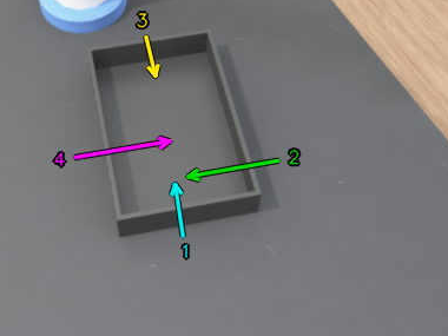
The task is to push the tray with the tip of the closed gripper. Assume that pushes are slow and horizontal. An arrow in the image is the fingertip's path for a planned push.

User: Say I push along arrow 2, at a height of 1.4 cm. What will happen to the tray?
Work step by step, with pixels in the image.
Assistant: The push goes from [278, 160] to [188, 176].
In the image, it goes mostly left.
The center of mass is at [168, 130].
The push's line passes below the center of mass.
Pushing left, below the center of mass, turns it clockwise.
Answer: It slides, and turns clockwise by about 30° (seen from above).
